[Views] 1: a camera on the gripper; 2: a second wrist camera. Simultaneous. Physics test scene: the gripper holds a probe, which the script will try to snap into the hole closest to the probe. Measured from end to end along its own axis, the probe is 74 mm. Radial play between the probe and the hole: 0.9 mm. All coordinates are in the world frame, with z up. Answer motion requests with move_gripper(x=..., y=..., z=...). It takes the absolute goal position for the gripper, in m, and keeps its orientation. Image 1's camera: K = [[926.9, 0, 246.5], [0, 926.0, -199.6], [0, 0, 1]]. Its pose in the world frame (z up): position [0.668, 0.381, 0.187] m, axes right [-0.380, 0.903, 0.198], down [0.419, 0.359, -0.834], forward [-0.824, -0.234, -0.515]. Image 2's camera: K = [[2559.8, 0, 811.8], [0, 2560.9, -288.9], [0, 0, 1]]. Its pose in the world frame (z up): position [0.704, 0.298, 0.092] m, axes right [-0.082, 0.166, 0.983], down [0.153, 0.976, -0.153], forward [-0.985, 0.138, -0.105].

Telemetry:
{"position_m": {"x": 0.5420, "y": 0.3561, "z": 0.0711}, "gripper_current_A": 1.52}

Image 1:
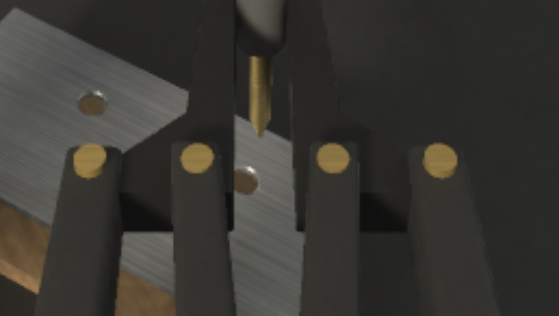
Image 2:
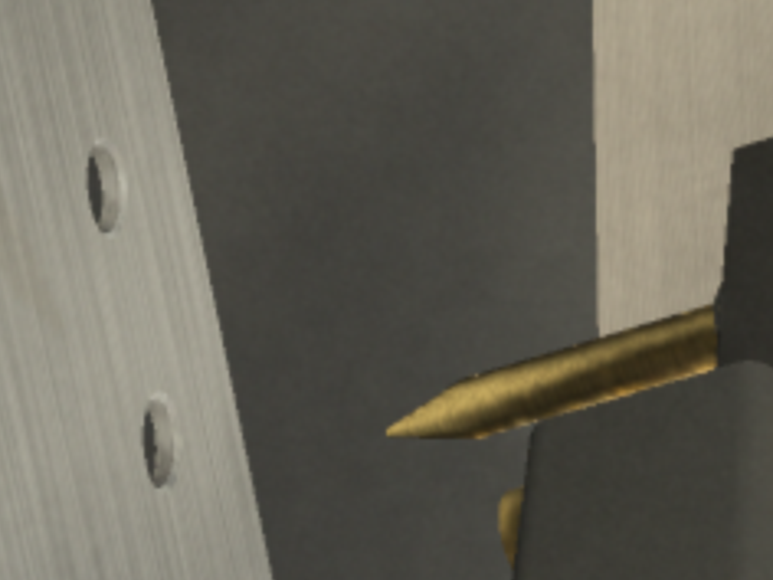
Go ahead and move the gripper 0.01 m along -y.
move_gripper(x=0.5420, y=0.3461, z=0.0711)
